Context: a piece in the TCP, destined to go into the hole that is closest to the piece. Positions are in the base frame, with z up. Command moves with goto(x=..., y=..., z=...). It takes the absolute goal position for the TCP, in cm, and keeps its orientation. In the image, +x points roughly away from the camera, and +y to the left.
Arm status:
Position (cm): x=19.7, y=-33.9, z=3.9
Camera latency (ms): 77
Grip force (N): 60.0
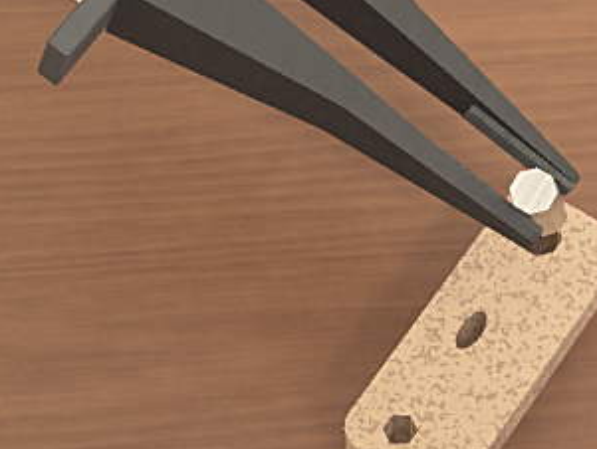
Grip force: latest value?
60.0 N

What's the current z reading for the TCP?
3.9 cm
